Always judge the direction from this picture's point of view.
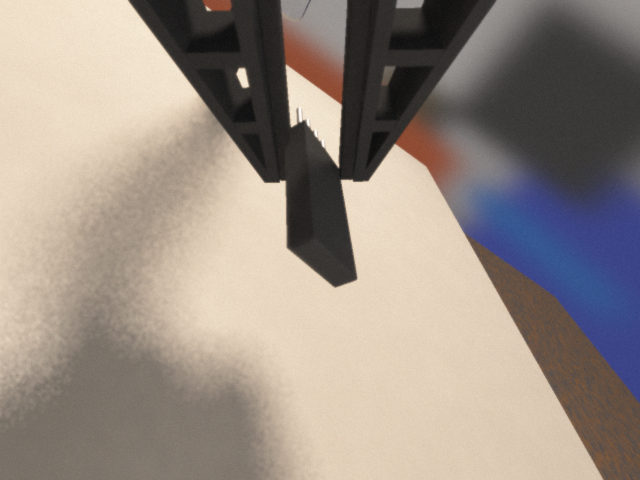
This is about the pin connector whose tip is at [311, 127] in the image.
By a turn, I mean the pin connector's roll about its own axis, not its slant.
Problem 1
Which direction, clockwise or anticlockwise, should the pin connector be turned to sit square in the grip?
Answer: clockwise
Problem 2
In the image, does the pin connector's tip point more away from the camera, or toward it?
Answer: away
